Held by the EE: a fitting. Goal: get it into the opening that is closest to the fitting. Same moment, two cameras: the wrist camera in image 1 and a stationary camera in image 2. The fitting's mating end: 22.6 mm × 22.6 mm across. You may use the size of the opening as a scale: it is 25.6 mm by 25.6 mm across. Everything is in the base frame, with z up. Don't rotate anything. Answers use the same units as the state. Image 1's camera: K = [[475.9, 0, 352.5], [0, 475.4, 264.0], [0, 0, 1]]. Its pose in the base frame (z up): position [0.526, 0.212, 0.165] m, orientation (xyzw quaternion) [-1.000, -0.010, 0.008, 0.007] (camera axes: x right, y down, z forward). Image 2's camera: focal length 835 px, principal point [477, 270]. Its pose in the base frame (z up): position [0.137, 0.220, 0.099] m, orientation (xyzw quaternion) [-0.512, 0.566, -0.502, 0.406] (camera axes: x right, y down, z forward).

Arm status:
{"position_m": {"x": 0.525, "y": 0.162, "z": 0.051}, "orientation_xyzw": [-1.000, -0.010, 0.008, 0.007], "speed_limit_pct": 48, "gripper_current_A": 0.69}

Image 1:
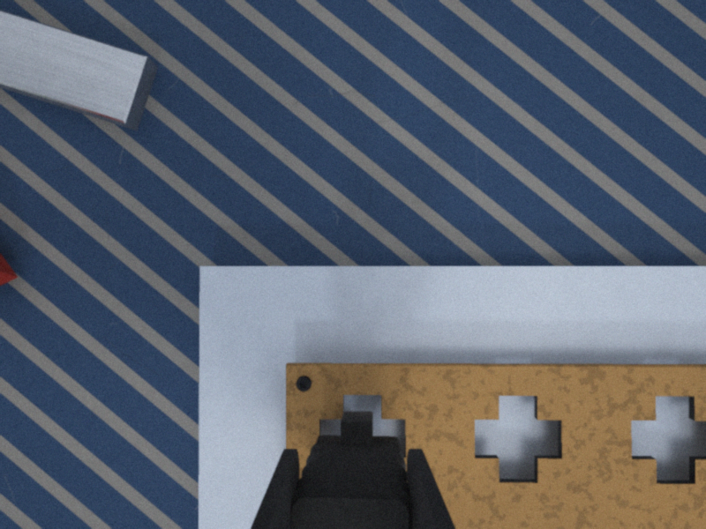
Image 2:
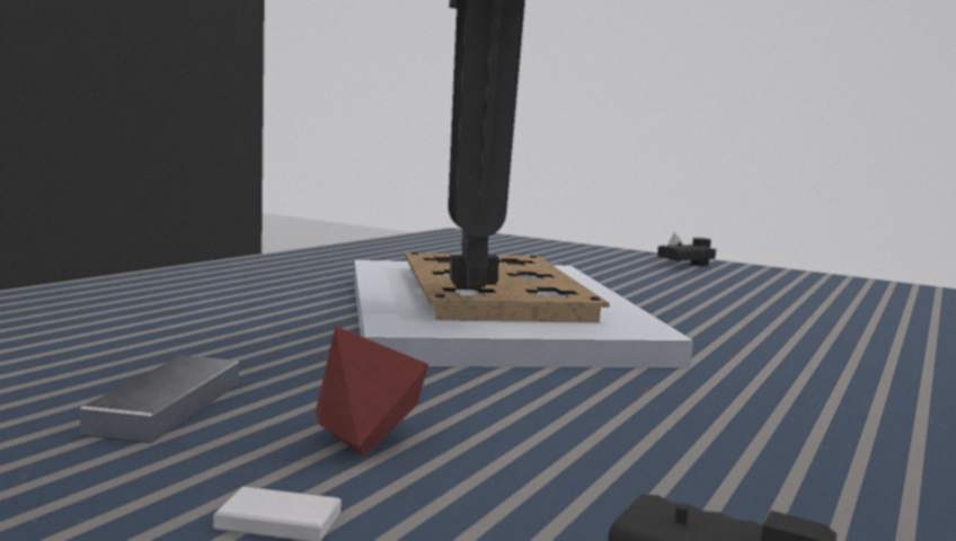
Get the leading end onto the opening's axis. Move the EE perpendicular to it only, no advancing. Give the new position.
{"x": 0.526, "y": 0.164, "z": 0.051}
